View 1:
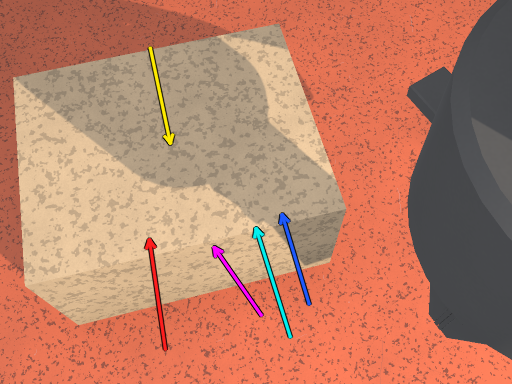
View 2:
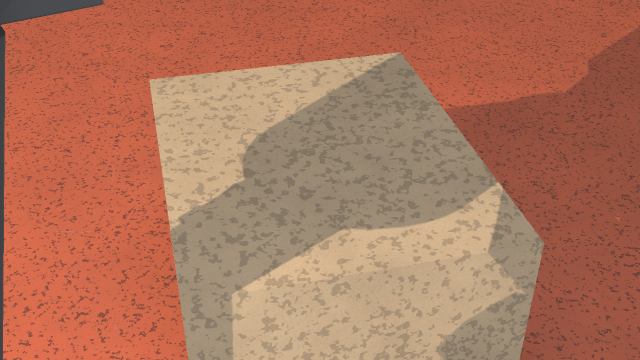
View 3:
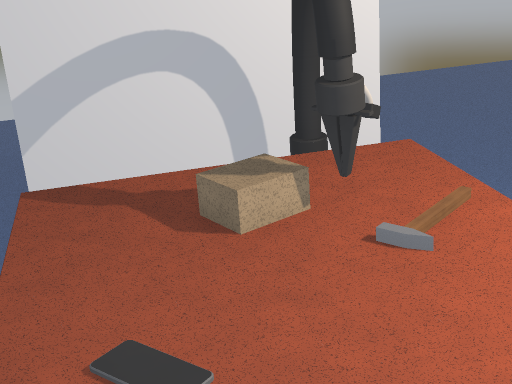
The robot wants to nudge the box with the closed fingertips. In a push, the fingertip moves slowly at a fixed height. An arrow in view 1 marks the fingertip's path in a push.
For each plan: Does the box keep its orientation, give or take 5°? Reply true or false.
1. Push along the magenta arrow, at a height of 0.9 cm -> true
